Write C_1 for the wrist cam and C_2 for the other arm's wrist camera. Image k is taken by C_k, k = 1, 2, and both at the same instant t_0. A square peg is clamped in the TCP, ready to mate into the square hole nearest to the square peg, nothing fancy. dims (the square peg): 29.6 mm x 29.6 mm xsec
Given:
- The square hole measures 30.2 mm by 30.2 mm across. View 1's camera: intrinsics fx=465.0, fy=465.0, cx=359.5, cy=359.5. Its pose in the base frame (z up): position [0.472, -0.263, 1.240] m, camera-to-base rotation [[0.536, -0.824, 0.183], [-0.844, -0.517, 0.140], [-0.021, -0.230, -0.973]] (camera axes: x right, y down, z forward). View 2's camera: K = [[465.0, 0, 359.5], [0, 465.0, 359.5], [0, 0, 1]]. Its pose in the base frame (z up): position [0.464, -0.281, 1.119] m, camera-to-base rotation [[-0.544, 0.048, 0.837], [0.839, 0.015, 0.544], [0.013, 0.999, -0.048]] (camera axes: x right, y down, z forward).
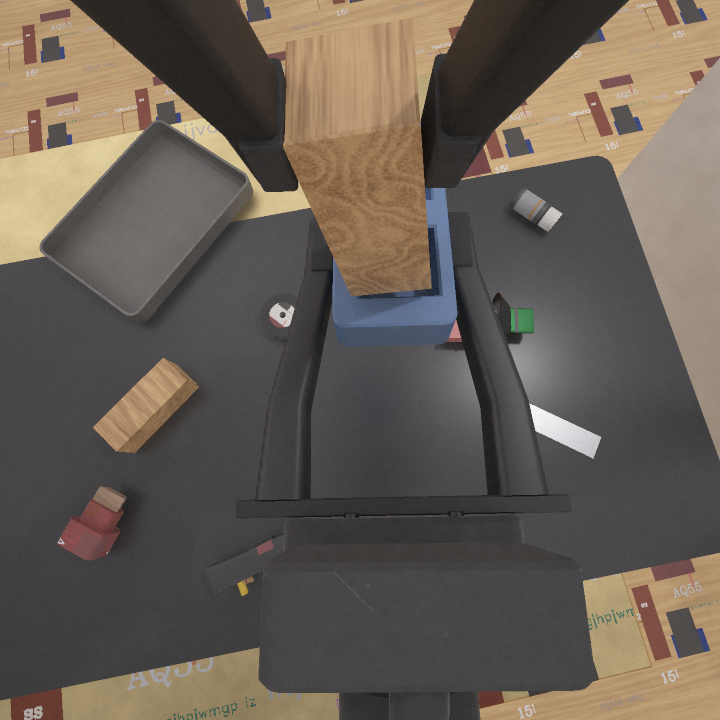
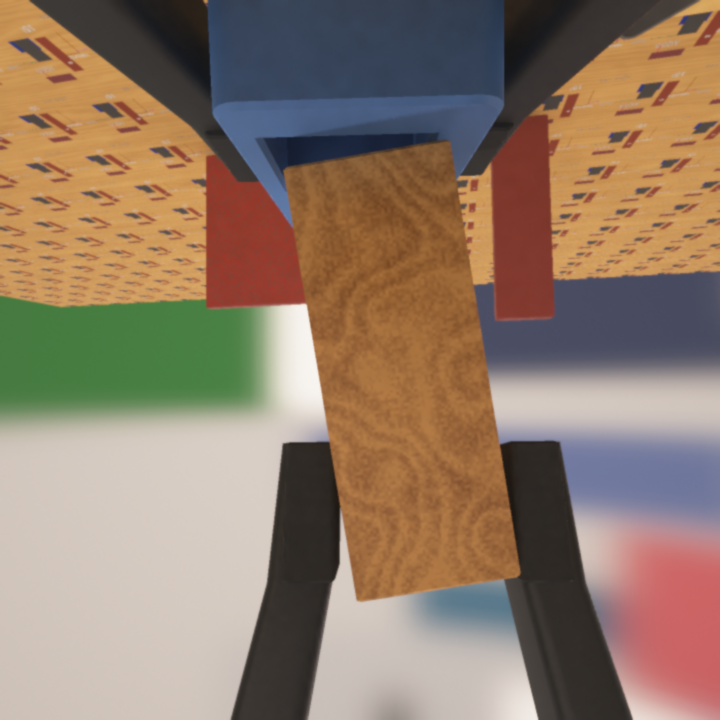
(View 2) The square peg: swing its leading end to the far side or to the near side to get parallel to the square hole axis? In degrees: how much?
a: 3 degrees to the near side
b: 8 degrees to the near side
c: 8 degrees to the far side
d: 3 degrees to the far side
a

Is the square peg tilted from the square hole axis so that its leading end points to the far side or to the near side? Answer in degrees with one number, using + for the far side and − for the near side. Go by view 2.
3

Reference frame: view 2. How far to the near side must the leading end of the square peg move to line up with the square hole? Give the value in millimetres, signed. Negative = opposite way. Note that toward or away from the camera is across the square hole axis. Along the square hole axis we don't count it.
-0.7

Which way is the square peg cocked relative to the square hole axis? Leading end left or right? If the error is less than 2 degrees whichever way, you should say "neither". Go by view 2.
left

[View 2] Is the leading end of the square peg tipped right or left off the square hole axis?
left

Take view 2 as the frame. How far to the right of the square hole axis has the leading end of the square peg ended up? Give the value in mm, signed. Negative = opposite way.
3.3

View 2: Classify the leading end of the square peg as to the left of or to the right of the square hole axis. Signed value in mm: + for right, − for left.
3.3

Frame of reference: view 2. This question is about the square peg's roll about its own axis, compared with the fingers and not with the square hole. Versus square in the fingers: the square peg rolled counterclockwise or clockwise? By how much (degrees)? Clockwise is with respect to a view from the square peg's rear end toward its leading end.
0 degrees
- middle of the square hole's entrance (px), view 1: (397, 260)
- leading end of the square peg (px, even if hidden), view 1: (389, 257)
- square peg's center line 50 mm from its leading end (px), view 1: (368, 168)
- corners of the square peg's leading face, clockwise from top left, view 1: (352, 229), (424, 220), (429, 287), (353, 295)
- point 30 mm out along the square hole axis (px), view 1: (401, 210)
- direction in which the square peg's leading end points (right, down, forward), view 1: [0.17, 0.29, 0.94]
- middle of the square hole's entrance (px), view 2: (349, 167)
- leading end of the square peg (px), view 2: (365, 182)
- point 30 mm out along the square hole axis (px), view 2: (353, 311)
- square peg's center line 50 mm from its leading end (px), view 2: (405, 419)
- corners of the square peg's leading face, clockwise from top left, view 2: (287, 166), (444, 139), (424, 193), (307, 213)
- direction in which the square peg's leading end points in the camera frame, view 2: [-0.17, -0.99, -0.02]
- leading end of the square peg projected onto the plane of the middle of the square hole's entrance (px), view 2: (365, 165)
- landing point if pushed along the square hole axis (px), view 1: (389, 262)

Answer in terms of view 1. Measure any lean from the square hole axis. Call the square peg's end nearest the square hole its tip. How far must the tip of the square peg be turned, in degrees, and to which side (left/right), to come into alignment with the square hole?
8 degrees, left
